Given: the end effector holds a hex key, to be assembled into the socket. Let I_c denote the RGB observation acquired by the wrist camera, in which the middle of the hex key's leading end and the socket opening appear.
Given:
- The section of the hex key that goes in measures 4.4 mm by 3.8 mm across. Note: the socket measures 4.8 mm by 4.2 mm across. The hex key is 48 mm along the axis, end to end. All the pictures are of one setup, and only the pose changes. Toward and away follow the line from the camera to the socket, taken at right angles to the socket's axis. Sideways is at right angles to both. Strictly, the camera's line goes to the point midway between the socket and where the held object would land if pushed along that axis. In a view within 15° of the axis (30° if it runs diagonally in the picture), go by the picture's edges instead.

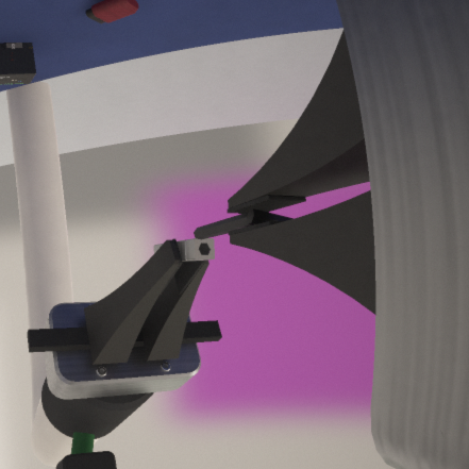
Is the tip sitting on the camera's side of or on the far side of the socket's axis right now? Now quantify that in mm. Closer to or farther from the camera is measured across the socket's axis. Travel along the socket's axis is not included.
2.8 mm to the camera's side
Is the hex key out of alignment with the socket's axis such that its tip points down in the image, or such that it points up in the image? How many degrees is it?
2° down
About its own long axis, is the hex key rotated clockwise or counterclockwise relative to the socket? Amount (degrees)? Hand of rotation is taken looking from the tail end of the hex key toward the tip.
11° clockwise
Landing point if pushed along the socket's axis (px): [195, 234]

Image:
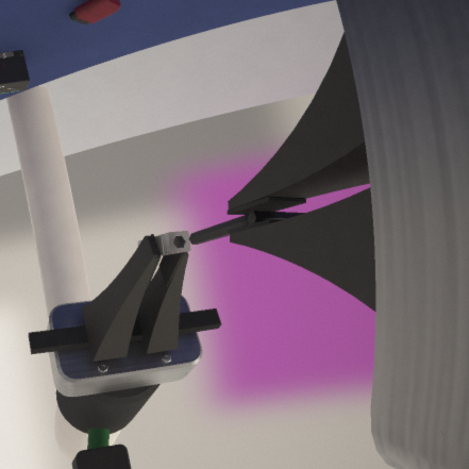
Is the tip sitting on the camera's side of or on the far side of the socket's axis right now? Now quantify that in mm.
1.6 mm to the far side
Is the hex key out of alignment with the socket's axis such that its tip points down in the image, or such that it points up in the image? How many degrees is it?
2° down
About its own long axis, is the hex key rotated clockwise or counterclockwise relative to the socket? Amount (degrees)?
5° clockwise
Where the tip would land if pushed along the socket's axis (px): [183, 241]

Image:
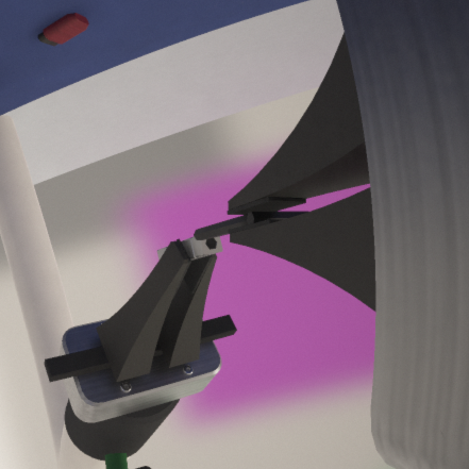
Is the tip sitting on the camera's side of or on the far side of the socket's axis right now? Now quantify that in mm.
4.2 mm to the camera's side
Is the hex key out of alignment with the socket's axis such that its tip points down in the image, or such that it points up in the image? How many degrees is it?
2° up
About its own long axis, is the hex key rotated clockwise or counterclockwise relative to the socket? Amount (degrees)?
8° clockwise
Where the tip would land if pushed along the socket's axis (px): [198, 235]

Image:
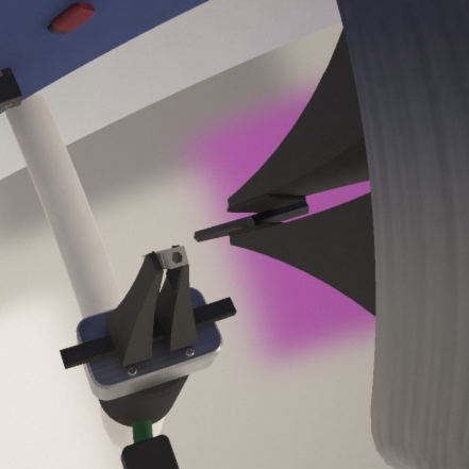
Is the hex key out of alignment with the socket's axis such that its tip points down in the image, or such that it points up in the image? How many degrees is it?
0°
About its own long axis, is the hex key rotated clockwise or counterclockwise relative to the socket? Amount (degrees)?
0°
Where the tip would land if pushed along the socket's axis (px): [176, 242]

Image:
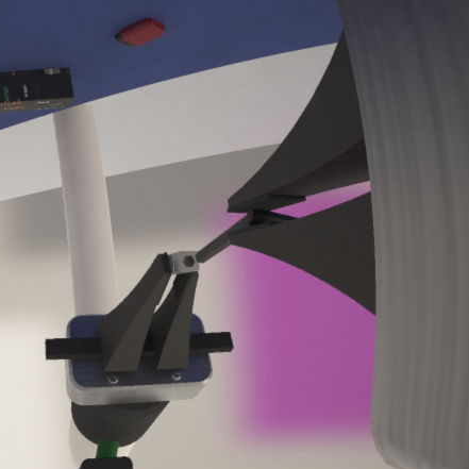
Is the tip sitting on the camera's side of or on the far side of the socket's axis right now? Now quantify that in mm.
1.8 mm to the camera's side
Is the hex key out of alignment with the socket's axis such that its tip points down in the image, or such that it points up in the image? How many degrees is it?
9° down
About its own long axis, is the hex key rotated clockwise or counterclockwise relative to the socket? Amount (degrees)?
11° clockwise
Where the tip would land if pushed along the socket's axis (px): [184, 261]

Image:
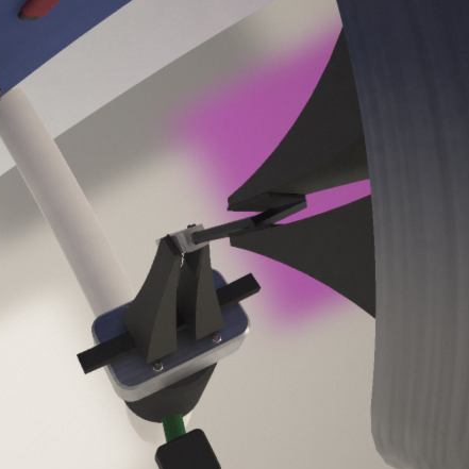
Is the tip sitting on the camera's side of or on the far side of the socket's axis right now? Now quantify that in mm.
0.1 mm to the far side
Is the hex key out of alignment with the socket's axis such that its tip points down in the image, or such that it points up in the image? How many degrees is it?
0°
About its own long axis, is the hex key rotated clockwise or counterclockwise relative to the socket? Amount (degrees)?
0°
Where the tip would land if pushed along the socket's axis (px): [196, 237]

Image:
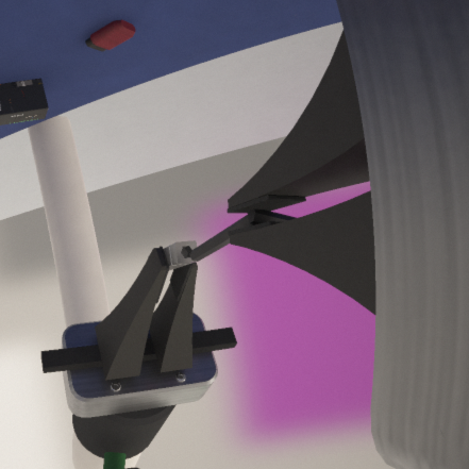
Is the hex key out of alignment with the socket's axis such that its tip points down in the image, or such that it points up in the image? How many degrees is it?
5° down
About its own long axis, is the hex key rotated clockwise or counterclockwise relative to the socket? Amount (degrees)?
15° clockwise
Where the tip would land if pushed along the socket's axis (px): [187, 258]

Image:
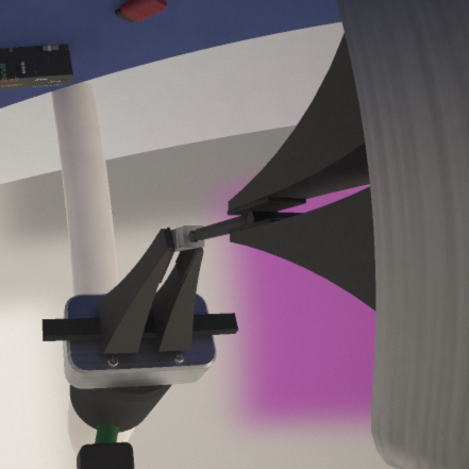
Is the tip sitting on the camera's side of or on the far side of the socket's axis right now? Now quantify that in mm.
0.0 mm
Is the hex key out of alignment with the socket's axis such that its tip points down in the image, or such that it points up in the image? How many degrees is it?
0°
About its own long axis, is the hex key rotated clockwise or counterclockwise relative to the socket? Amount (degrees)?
0°
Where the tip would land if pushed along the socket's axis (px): [193, 236]
